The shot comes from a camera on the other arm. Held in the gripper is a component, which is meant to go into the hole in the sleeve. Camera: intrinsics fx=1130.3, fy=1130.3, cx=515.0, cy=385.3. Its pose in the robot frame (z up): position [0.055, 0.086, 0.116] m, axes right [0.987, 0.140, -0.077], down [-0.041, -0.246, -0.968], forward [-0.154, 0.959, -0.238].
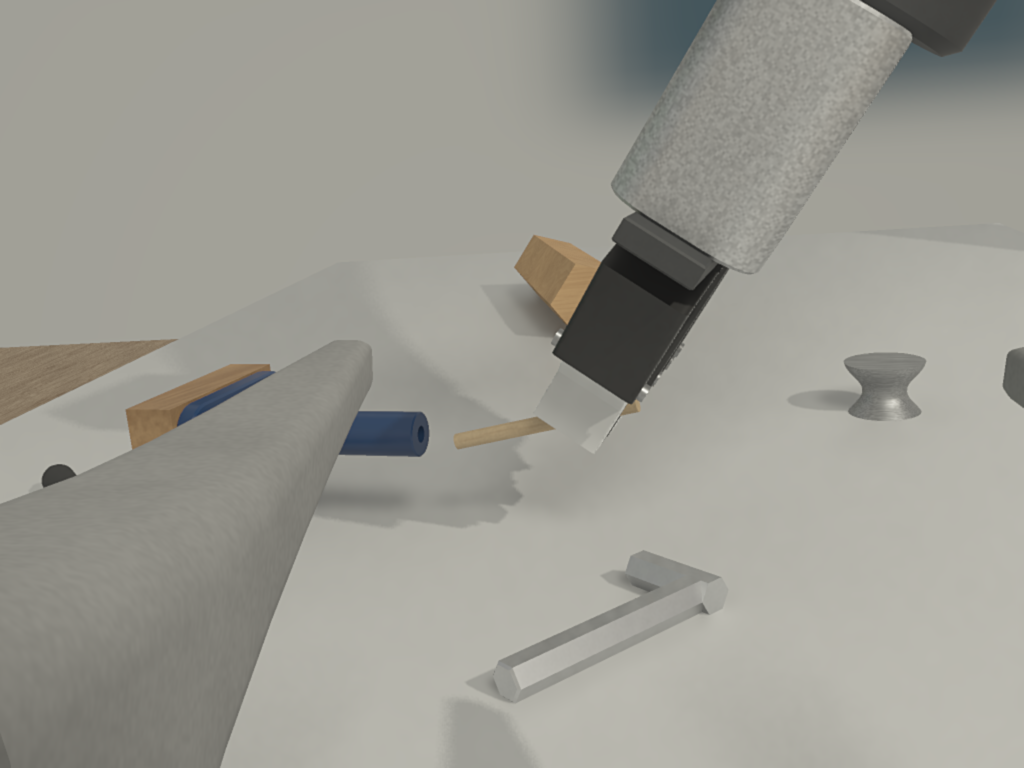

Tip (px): (457, 441)
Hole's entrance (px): (421, 434)
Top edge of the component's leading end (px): (455, 433)
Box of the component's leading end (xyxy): [453, 433, 460, 449]
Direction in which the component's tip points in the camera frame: [-0.91, 0.21, 0.35]
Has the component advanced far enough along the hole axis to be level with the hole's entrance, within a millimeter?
No
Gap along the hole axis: 9.3 mm
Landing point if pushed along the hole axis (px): (426, 440)
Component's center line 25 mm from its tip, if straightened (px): (542, 443)
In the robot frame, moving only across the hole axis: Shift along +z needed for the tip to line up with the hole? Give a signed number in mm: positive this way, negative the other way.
2.9
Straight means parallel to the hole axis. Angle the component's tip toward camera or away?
toward
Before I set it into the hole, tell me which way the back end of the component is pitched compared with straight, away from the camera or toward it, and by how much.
Toward the camera by 3°
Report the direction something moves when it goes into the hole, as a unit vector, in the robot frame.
[-0.99, 0.17, 0.00]
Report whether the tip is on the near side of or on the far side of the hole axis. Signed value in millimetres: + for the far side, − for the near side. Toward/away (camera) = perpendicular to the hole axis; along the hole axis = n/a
3.8
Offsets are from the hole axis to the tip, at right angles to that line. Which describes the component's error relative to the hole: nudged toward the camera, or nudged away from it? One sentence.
It's nudged away from the camera.
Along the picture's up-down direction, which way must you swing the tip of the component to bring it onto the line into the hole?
Upward
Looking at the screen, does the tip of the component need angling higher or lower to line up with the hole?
Higher
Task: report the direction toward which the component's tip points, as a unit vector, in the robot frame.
[-0.97, 0.15, -0.21]
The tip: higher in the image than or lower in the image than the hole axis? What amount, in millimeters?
1.9 mm lower
